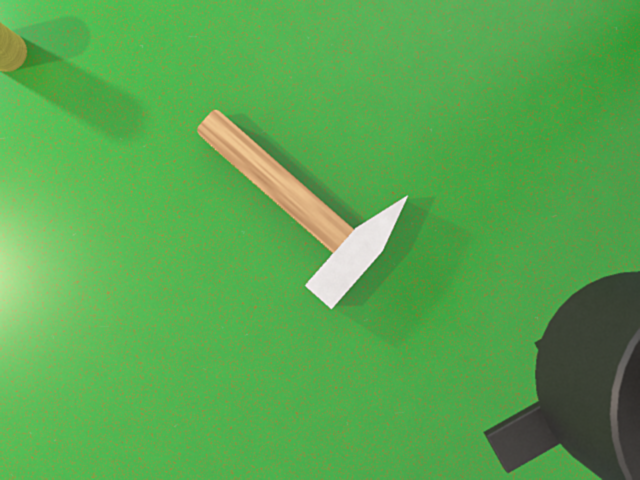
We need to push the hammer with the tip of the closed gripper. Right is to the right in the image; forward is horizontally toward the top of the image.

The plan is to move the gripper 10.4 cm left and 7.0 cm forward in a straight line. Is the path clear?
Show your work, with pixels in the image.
Path of the gripper's tip: (545, 342) to (359, 216)
Height above the table: 17.2 cm to 17.2 cm
Nothing is in the way.
Answer: Yes.
